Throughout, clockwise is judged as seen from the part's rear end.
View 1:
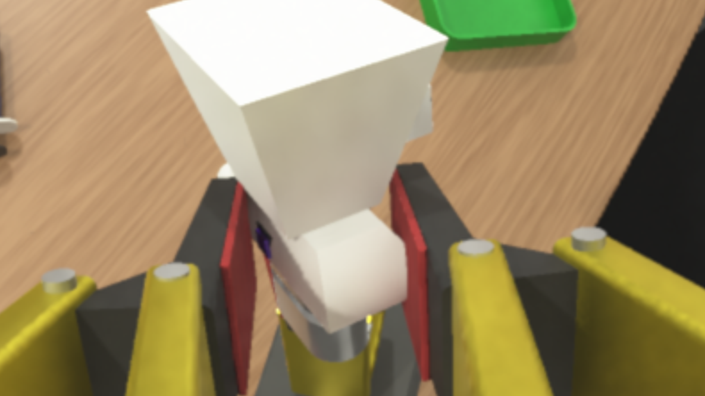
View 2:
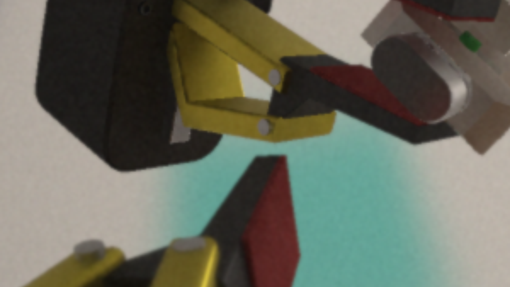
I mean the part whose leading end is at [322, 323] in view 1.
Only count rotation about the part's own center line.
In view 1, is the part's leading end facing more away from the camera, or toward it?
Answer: Away
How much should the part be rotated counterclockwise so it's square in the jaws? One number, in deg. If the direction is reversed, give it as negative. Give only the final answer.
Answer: -25.0
